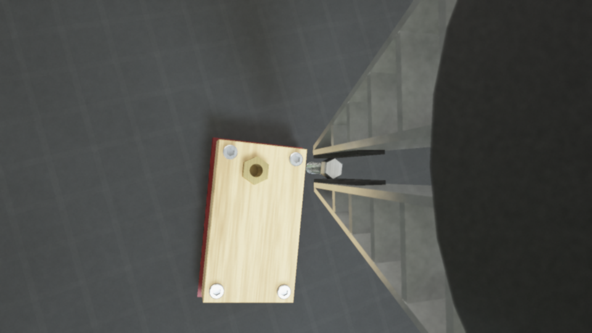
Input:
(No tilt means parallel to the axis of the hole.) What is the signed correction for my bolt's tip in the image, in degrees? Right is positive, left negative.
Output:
9°
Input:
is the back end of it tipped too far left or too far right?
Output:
right
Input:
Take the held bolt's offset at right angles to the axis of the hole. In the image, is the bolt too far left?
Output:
No
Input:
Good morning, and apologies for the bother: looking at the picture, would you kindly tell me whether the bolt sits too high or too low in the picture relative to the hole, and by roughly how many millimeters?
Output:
Too high, by 1.2 mm
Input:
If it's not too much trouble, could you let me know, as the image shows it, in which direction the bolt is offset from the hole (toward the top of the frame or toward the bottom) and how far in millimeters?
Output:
Toward the top of the frame, 1.2 mm
